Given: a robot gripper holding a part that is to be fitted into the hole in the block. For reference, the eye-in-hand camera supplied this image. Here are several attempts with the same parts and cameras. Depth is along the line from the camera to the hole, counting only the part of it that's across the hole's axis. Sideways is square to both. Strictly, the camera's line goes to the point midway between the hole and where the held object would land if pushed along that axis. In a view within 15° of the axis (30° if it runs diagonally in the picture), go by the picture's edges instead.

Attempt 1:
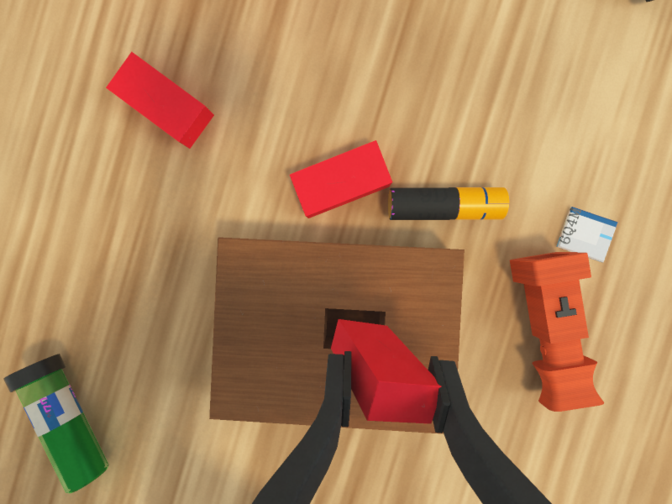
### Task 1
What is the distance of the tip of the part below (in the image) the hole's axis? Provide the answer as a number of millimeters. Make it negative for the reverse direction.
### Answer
0.1

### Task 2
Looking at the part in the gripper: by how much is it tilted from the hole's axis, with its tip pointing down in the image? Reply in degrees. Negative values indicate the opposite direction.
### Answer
-12

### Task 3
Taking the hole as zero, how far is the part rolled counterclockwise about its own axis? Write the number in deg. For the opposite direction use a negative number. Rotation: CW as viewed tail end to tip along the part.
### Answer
-10

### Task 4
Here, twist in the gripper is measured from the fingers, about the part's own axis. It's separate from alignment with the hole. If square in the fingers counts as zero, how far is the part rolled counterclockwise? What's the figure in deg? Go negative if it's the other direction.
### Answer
-12

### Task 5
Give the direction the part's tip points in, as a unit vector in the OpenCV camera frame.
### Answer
[-0.25, -0.22, 0.94]

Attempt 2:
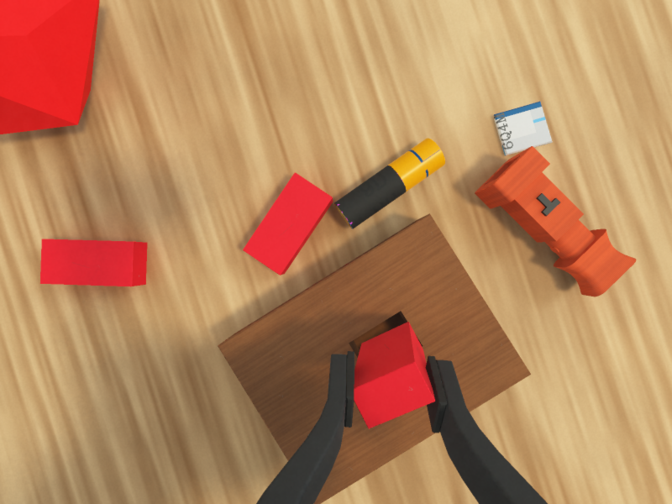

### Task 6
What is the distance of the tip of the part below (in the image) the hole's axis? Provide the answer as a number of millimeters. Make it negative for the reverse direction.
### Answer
-1.1

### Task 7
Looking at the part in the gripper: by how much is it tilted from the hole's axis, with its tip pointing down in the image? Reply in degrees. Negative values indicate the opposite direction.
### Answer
-5

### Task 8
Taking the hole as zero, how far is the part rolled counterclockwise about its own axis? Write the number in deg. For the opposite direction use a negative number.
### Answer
-5

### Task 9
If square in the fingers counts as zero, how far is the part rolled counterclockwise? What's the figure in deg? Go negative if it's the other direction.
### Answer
31

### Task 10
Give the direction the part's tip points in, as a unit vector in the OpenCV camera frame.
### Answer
[0.16, -0.07, 0.99]

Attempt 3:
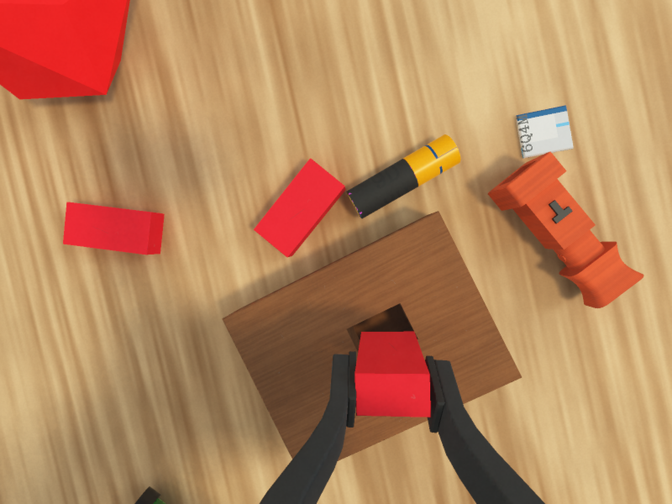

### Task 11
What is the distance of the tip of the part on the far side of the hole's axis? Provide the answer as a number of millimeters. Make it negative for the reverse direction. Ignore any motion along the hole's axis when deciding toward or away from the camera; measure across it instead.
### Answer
2.2

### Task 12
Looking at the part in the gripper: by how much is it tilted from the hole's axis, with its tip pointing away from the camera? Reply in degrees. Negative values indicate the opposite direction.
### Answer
-1

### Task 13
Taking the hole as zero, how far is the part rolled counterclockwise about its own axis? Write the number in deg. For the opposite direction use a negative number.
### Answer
-25

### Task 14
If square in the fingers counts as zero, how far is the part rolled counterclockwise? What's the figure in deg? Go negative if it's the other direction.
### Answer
5

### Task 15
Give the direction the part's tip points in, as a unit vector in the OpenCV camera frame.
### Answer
[0.11, -0.06, 0.99]

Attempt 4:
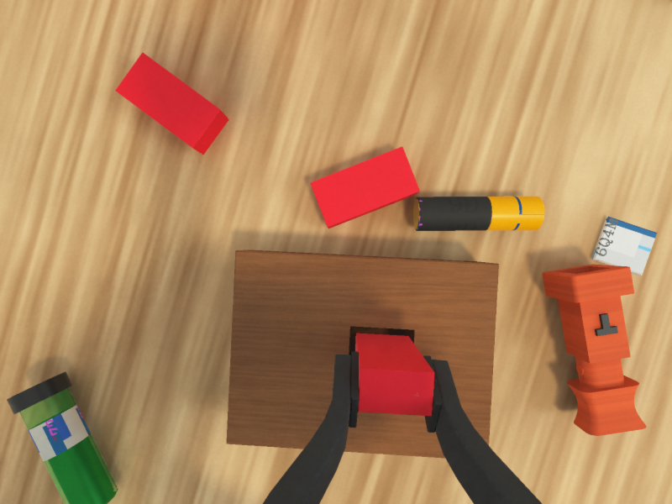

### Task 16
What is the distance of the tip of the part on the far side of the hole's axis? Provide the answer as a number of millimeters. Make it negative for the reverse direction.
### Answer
0.0

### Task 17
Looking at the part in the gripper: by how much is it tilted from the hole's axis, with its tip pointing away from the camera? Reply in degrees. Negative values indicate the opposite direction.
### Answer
0

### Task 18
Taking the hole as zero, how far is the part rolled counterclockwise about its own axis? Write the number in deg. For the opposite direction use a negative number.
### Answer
0

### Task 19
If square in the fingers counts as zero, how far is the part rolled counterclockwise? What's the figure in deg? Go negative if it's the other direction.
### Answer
0

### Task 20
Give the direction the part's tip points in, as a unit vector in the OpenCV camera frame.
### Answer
[0.03, -0.01, 1.00]

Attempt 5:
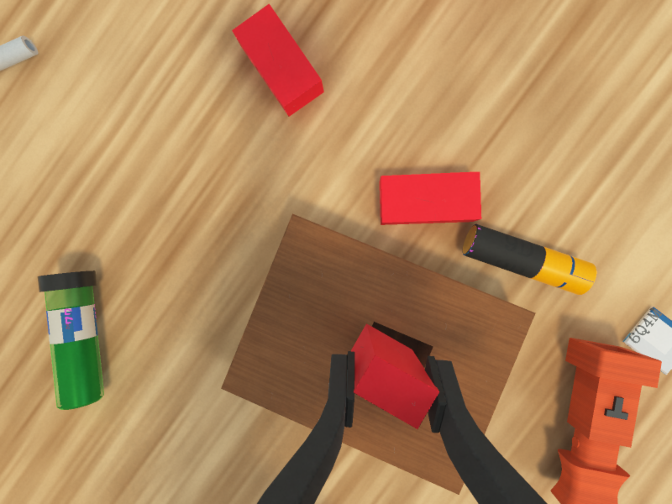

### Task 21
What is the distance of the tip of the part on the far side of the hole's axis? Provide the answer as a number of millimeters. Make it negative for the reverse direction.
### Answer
-3.5

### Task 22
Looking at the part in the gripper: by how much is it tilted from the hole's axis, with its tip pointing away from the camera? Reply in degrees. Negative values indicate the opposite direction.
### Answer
-2

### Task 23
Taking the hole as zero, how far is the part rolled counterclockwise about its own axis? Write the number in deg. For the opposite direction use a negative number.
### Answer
-7

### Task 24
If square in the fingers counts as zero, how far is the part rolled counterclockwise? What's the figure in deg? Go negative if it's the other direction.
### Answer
-27

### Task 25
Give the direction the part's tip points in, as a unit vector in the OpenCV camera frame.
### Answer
[0.03, -0.01, 1.00]

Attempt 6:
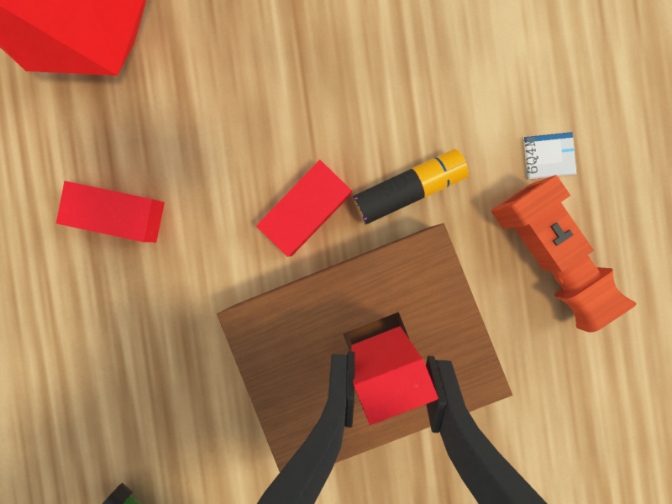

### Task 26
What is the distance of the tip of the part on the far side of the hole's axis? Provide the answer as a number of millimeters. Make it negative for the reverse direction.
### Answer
0.7

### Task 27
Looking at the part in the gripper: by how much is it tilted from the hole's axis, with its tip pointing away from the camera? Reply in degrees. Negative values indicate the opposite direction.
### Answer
0

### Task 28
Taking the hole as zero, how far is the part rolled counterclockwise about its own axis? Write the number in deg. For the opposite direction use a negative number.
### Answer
0

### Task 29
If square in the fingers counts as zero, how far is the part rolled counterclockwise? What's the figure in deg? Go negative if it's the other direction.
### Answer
25

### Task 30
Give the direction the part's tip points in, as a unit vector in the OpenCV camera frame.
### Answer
[0.03, -0.01, 1.00]

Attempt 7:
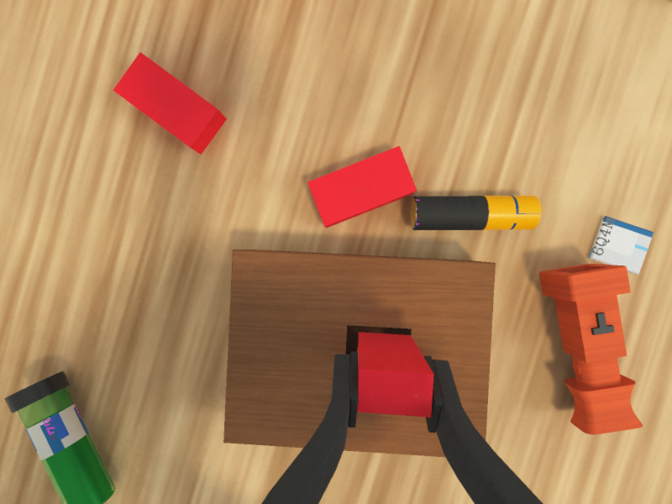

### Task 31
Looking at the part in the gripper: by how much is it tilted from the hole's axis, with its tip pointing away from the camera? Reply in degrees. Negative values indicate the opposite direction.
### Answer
0

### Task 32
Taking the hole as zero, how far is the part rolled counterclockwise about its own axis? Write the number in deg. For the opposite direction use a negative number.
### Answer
0

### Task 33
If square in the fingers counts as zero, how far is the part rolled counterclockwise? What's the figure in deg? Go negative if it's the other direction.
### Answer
0

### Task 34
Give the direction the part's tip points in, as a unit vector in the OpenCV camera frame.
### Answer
[0.06, -0.03, 1.00]

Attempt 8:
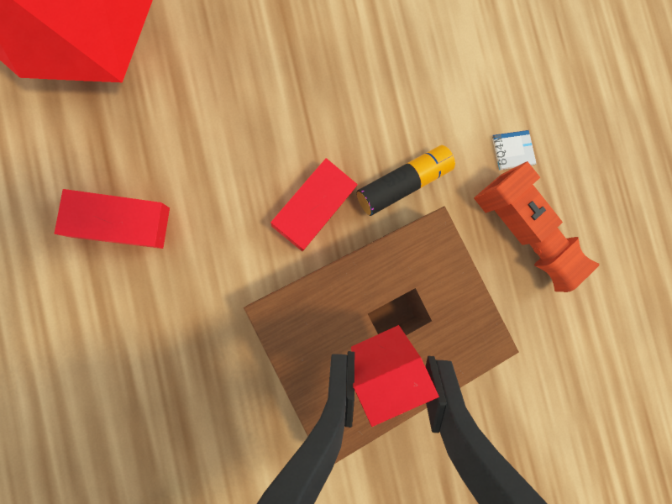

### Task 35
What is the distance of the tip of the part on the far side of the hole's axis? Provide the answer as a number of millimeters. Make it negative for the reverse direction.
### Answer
-8.1

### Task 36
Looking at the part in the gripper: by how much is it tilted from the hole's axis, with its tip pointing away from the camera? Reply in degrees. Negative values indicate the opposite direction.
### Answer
6

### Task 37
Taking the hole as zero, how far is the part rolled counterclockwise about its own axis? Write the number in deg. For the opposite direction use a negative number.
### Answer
-2

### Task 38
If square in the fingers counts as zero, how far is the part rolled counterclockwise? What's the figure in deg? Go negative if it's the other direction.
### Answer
28

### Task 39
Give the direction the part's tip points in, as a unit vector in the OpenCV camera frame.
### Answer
[0.03, -0.01, 1.00]
